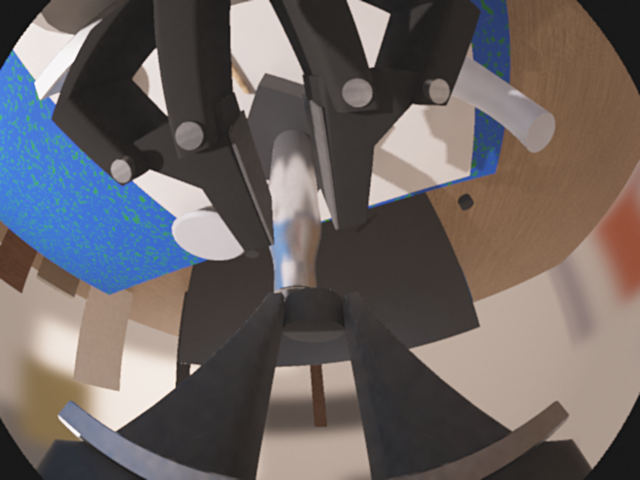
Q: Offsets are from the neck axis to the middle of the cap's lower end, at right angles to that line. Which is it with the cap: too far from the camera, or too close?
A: Too close to the camera, 3.6 mm.

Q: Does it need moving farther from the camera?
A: Yes.

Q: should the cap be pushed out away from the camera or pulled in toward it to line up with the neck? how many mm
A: pushed out away from the camera, 3.6 mm

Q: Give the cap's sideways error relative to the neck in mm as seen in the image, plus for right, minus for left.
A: +7.2 mm

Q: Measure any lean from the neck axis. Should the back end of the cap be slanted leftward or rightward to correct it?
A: It should be slanted rightward.

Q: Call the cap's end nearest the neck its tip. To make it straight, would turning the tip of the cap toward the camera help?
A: Yes

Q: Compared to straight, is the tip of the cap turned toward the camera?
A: No
